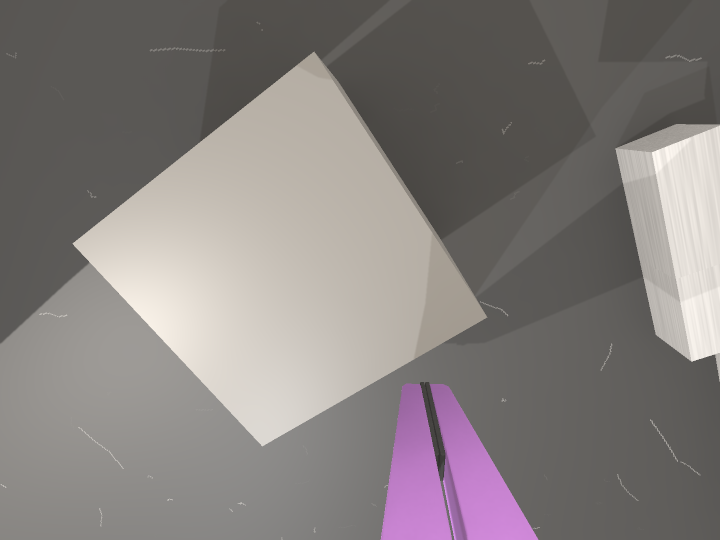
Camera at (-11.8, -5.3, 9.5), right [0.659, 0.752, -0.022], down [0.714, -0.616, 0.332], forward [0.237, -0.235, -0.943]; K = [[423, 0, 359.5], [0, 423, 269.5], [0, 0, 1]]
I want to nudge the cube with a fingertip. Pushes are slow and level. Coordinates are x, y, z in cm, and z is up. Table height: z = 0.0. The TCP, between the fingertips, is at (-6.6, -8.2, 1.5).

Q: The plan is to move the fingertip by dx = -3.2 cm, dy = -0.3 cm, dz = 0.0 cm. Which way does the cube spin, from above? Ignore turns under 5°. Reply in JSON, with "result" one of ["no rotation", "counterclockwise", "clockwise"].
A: {"result": "clockwise"}

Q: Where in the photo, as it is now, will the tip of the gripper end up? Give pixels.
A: (317, 304)

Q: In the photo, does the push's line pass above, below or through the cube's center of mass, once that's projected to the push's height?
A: Below it

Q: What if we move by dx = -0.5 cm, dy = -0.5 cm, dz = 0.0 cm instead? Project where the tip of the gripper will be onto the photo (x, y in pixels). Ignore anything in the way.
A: (390, 391)
